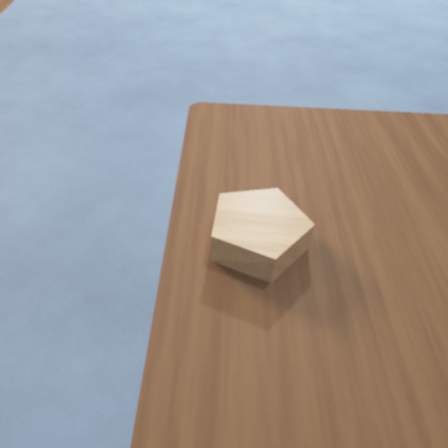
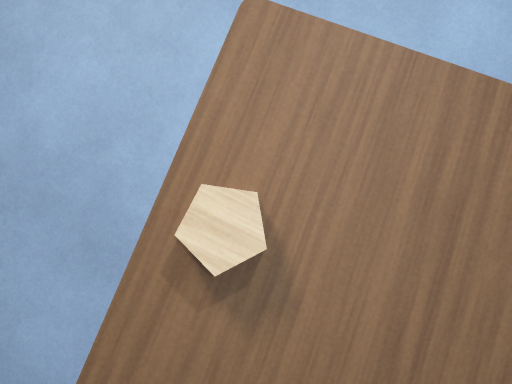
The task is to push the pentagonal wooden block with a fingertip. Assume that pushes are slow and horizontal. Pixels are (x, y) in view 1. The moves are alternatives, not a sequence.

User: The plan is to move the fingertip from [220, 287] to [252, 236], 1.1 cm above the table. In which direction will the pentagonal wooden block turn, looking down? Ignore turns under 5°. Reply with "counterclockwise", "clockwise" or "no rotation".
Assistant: no rotation

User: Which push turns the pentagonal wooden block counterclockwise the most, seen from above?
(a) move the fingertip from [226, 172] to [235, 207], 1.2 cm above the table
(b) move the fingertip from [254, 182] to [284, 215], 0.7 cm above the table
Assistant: (a)

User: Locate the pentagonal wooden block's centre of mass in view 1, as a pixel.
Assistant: [258, 230]

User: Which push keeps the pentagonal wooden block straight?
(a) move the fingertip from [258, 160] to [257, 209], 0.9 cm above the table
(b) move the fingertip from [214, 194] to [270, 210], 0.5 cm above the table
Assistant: (a)
